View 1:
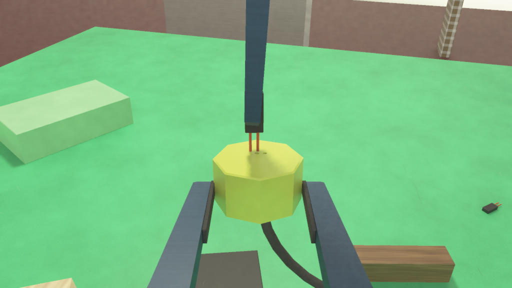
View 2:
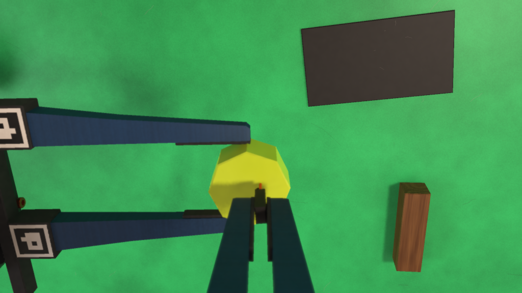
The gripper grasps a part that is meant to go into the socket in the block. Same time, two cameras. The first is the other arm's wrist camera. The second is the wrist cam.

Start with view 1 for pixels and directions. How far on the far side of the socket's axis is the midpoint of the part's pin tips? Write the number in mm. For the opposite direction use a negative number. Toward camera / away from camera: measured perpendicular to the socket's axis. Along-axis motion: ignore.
1.0

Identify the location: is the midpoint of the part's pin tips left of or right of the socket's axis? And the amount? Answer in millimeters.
Left, 2.3 mm

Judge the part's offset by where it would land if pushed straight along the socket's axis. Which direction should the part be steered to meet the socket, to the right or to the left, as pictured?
It should be steered to the right.

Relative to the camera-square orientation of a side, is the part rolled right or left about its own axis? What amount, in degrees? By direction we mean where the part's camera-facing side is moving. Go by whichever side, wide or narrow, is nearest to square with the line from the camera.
Can't tell exactly from this view: somewhere between 35° left and 10° right. A closer look or another angle would help.
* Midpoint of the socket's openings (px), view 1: (260, 153)
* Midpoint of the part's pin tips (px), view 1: (254, 151)
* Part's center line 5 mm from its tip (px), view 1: (254, 137)
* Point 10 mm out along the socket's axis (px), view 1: (261, 125)
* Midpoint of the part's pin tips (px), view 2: (260, 187)
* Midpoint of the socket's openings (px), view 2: (258, 192)
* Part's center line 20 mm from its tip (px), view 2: (260, 214)
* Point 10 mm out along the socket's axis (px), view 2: (257, 205)
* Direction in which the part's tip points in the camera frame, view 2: [0.00, -0.35, 0.94]
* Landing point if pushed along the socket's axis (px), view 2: (260, 186)
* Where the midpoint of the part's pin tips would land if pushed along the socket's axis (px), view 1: (254, 151)

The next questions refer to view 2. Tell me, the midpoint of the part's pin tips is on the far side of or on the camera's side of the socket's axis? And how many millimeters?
Camera's side, 2.3 mm

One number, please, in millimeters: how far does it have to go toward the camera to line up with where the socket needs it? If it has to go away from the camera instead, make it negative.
-2.3 mm
